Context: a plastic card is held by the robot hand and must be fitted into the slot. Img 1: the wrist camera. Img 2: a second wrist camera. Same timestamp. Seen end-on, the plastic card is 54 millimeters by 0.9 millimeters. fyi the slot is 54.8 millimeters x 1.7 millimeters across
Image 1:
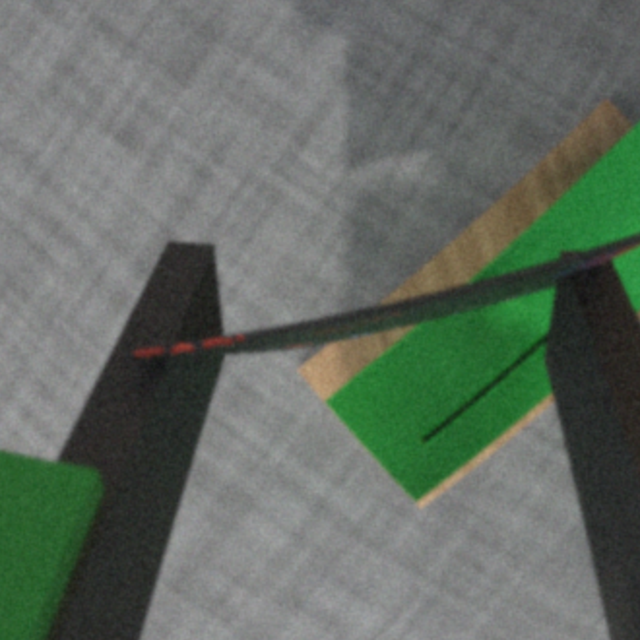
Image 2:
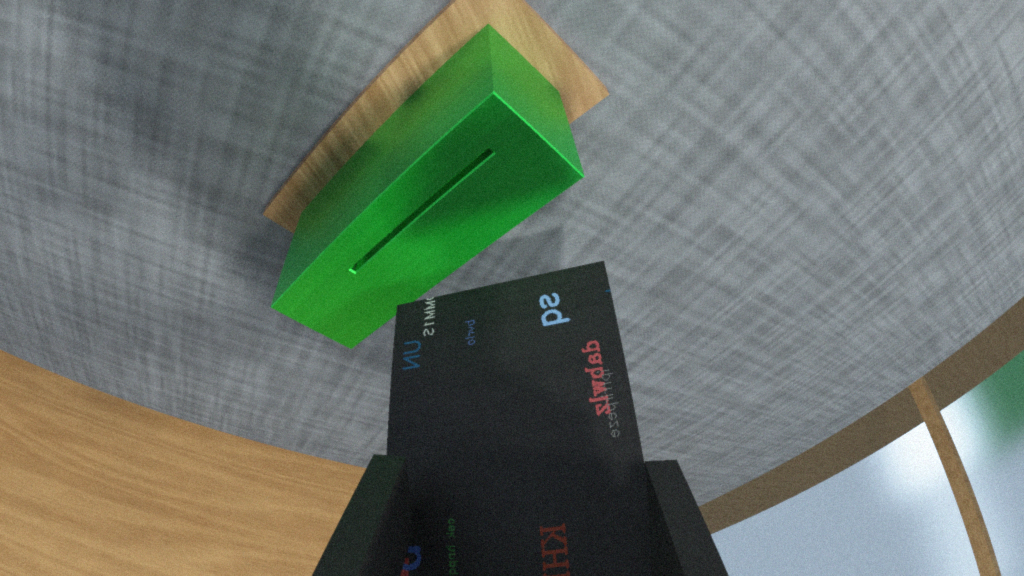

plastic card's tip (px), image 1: (424, 320)
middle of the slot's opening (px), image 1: (516, 364)
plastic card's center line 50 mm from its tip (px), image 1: (410, 315)
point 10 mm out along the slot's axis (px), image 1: (520, 369)
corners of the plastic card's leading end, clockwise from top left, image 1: (303, 344), (544, 286), (545, 290), (304, 348)
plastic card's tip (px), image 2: (496, 284)
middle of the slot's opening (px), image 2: (413, 216)
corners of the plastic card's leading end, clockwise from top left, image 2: (401, 303), (598, 261), (598, 263), (403, 305)
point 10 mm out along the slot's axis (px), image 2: (410, 243)
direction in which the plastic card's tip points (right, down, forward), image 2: [-0.06, -0.79, 0.61]
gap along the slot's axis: 14.6 mm
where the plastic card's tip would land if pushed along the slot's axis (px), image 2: (494, 244)
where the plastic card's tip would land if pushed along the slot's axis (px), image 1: (427, 316)
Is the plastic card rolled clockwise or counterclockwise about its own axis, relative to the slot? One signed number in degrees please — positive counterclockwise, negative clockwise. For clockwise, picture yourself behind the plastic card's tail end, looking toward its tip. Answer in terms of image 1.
-27
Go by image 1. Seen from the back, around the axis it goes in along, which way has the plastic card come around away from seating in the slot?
Clockwise
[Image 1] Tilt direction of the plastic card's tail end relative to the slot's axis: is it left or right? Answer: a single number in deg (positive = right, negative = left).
0
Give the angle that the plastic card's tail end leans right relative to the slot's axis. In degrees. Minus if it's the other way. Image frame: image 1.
0
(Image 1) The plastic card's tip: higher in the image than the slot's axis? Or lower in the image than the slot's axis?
higher
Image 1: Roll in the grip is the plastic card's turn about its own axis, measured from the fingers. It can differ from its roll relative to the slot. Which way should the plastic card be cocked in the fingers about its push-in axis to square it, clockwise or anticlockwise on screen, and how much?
clockwise, 14°
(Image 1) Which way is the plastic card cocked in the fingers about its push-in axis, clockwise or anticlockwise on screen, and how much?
anticlockwise, 14°
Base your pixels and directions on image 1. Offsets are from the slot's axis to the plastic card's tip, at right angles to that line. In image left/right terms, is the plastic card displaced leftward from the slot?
Yes
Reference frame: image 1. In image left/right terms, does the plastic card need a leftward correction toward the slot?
No
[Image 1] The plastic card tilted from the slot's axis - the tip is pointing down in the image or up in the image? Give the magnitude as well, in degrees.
down, 4°
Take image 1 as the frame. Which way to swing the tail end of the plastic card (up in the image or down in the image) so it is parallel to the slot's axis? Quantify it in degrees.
down, 4°
